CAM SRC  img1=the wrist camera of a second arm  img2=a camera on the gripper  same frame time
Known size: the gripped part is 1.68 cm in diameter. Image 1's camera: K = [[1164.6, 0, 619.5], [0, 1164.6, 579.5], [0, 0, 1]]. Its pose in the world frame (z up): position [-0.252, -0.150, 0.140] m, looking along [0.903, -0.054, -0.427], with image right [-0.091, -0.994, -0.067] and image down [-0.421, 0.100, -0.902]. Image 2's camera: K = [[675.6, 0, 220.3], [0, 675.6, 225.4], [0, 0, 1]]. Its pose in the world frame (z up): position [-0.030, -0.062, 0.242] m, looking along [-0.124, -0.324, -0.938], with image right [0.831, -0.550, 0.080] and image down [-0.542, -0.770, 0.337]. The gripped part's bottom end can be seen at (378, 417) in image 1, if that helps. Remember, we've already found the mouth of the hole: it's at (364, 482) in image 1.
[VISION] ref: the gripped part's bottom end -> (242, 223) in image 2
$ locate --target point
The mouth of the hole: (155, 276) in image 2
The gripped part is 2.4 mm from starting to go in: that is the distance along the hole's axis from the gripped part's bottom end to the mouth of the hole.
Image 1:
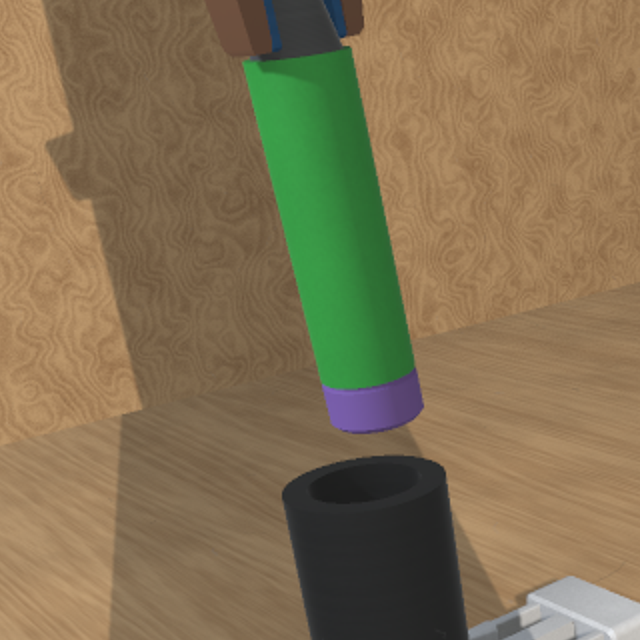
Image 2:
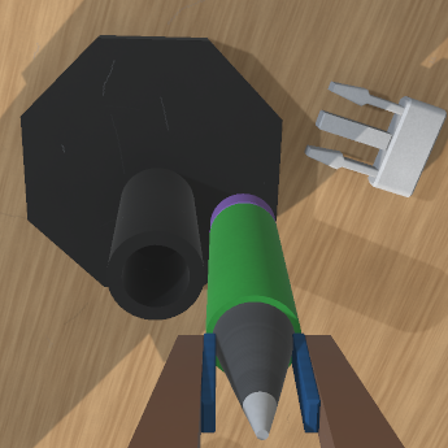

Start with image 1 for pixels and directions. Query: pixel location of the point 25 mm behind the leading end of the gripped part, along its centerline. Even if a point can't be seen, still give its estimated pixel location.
(347, 280)
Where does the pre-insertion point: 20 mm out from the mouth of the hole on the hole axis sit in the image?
(343, 359)
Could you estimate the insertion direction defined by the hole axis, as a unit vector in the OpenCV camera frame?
[0.07, 0.90, 0.43]
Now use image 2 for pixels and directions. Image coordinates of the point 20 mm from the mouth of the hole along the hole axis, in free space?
(155, 310)
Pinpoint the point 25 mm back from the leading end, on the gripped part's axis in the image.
(246, 261)
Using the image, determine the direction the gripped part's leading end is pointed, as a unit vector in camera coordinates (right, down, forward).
[0.00, -0.33, 0.94]
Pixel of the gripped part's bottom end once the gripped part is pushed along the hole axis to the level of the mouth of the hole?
(241, 220)
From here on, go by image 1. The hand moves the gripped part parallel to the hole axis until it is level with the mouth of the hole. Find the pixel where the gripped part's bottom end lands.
(380, 430)
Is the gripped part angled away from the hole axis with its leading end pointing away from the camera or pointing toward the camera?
away
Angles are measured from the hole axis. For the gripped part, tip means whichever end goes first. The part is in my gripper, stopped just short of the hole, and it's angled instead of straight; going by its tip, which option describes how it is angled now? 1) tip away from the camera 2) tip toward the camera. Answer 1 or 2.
1
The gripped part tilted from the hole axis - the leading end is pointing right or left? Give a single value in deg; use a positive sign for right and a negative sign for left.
3.3
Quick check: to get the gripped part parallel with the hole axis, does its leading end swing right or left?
left
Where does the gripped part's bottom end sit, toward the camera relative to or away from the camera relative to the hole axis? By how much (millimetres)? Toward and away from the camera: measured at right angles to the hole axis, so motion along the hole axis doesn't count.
away, 27.1 mm
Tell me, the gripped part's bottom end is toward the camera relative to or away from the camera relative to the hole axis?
away
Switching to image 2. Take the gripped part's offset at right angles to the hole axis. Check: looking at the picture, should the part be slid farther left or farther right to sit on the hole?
Farther left
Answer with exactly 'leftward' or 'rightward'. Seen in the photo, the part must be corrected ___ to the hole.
leftward
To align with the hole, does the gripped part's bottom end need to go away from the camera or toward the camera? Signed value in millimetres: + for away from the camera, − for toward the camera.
12.5
